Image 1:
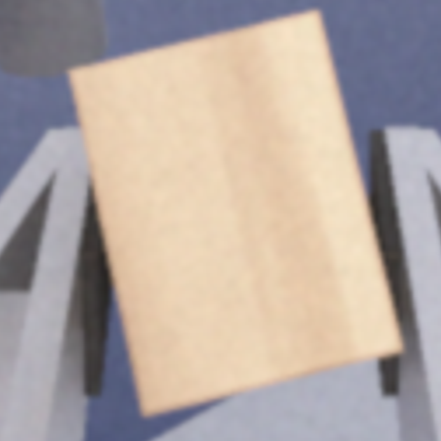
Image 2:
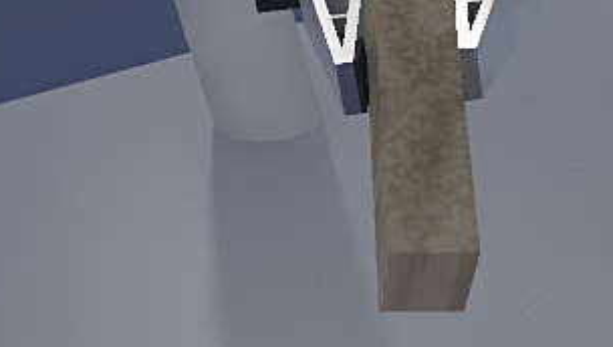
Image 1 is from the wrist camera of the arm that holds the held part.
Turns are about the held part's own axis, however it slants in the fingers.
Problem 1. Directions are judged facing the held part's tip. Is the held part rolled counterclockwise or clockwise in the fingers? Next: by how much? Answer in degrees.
Clockwise, 14°
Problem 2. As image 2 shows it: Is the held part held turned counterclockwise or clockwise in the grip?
Clockwise
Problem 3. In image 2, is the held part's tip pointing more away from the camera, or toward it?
Toward
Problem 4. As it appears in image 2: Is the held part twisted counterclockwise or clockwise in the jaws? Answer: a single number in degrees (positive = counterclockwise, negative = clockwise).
-14
